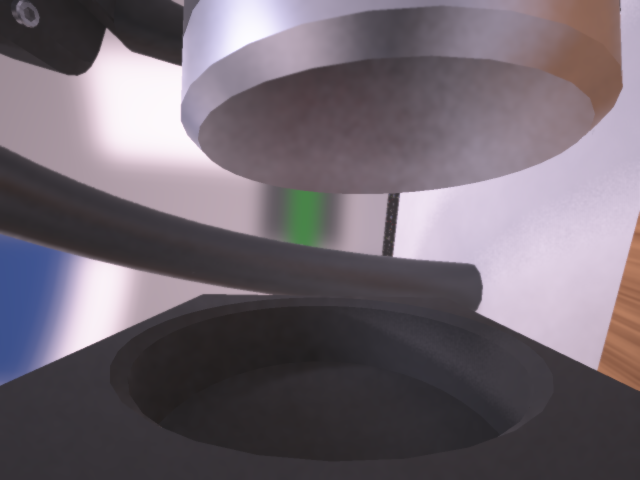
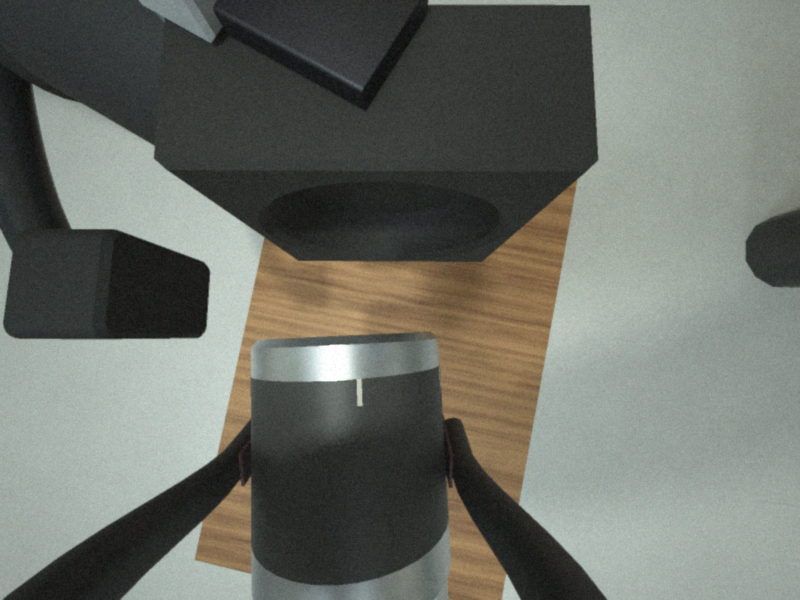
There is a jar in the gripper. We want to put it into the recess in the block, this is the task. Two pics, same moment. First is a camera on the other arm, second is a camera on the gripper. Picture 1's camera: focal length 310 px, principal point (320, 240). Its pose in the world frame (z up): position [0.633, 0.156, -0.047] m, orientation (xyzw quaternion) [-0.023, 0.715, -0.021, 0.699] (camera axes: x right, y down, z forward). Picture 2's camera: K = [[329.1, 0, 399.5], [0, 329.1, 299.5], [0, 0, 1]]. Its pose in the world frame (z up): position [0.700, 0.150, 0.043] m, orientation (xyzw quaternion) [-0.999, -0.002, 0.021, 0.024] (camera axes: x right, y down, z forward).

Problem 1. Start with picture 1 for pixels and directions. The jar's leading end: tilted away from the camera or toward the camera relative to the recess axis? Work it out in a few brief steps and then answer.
If it were straight, the jar would be seen about 104° from end-on
It's seen about 107° from end-on
Its back end leans 107 - 104 = 3° away from the camera, so its leading end points toward the camera
=> Toward
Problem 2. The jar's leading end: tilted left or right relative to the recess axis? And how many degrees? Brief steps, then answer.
Leading end at (374, 161)
20 mm back along its center line: (375, 33)
If it were straight, that would be at (376, 28)
The difference has a component of 0.7 px left
At about 6.68 px/mm, that's 0.7 / 6.68 = 0.1 mm
Its back end leans asin(0.1 / 20) = 0° that way
=> 0 degrees
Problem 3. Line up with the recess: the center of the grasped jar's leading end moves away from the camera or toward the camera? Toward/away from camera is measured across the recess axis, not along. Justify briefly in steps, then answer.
Picture 1: leading end at (374, 161), recess at (327, 331)
Picture 2: leading end at (348, 335), recess at (385, 234)
Let g be the gap along the axis, d the offset away from picture 1's camera, and s the offset to the right in picture 1
s ≈ 7.4 mm
In picture 1 it looks 24.7 mm out along the axis: 0.96 g + 0.29 d - 0.02 s = 24.7
In picture 2 it looks -10.8 mm across the axis (right is positive): 1.0 d - 0.03 s = -10.8
Solving: g = 29.1 mm, d = -10.6 mm
=> Away
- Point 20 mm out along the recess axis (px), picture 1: (329, 224)
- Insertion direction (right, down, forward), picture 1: [-0.01, 1.00, 0.00]
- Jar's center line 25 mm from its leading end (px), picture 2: (351, 421)
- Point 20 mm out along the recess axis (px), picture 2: (384, 303)
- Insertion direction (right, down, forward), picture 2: [0.01, -1.00, 0.10]
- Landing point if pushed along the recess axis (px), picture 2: (350, 240)
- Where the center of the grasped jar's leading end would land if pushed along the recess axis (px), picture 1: (372, 354)
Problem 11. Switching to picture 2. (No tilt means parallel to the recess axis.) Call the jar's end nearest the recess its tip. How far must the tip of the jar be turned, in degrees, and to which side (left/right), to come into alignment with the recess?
3 degrees, right
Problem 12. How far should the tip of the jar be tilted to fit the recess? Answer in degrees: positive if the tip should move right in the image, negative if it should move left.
+3°
